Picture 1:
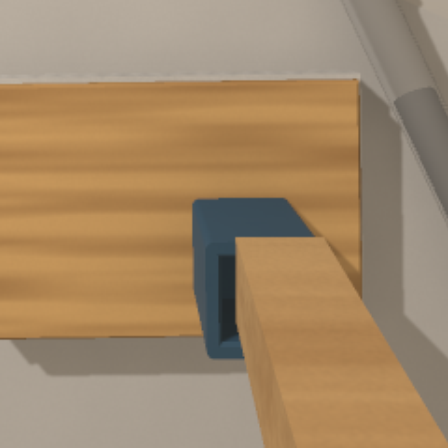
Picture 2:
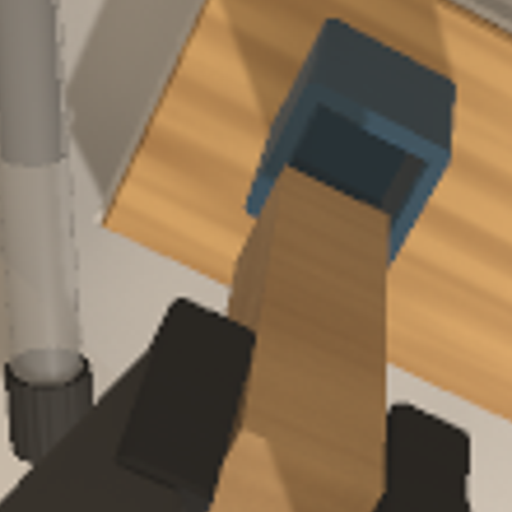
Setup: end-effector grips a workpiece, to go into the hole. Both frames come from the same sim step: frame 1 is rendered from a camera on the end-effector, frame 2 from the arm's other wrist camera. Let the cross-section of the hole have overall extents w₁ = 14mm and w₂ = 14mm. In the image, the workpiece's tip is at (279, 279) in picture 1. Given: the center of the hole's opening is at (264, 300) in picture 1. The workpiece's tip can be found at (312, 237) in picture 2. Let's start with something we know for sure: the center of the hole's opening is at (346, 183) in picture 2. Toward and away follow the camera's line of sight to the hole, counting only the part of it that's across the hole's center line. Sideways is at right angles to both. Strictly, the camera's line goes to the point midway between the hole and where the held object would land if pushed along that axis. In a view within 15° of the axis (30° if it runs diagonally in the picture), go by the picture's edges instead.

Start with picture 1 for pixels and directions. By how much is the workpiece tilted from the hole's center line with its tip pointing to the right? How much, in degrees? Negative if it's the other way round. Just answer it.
+3

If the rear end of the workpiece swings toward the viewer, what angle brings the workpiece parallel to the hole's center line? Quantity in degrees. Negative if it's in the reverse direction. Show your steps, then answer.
If it were straight, the workpiece would be seen about 25° from end-on
It's seen about 27° from end-on
Its rear end leans 27 - 25 = 2° away from the viewer, so its tip points toward the viewer
Final answer: +2

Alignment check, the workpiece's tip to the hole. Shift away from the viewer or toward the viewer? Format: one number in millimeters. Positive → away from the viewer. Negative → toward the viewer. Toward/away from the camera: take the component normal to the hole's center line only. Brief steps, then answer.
Picture 1: tip at (279, 279), hole at (264, 300)
Picture 2: tip at (312, 237), hole at (346, 183)
Let g be the gap along the axis, d the offset away from picture 1's camera, and s the offset to the right in picture 1
s ≈ 3.6 mm
In picture 1 it looks -1.9 mm out along the axis: 0.44 g + 0.9 d - 0.03 s = -1.9
In picture 2 it looks 7.2 mm out along the axis: 0.4 g - 0.9 d + 0.15 s = 7.2
Solving: g = 5.8 mm, d = -4.8 mm
Final answer: +4.8

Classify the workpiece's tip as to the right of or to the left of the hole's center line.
Right

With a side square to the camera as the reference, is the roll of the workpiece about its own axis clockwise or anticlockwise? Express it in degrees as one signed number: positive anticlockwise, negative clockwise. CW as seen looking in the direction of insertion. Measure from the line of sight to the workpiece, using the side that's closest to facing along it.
-20

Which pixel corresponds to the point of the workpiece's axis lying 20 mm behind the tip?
(308, 354)

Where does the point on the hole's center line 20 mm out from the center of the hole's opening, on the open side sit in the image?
(293, 366)

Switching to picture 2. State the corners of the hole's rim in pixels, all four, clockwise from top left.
(319, 108), (424, 162), (372, 254), (270, 203)

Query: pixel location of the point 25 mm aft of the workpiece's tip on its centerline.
(301, 329)

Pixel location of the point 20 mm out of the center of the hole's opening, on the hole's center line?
(332, 254)

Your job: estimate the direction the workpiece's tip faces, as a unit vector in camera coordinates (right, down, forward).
[-0.06, -0.51, 0.86]

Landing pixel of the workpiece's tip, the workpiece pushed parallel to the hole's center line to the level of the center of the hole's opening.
(316, 217)

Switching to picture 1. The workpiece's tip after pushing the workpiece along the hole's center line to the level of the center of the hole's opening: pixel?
(271, 264)

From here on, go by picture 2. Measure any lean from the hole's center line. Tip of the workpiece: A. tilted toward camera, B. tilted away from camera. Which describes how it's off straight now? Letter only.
B

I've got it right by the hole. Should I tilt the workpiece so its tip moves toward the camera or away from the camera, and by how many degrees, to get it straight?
Tip toward the camera, 3°
